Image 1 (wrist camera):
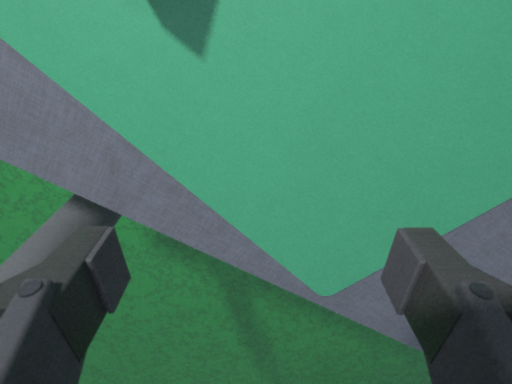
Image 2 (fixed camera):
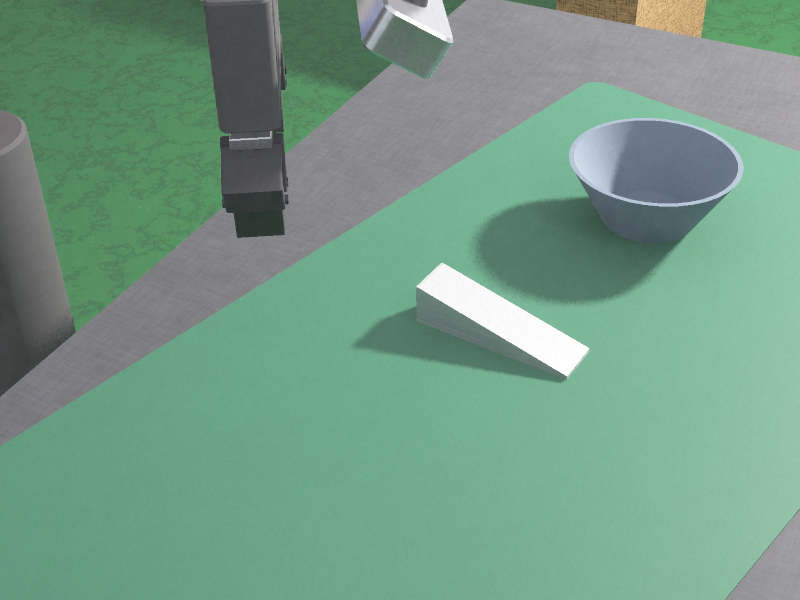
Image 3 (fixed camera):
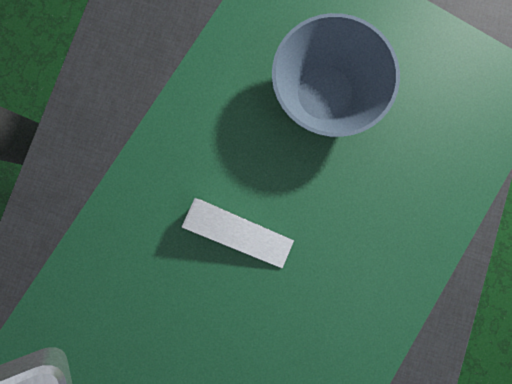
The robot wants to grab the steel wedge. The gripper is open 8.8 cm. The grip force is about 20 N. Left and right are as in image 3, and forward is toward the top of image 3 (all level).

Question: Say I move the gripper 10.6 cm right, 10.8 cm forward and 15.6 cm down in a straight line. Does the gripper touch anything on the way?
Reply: Yes.
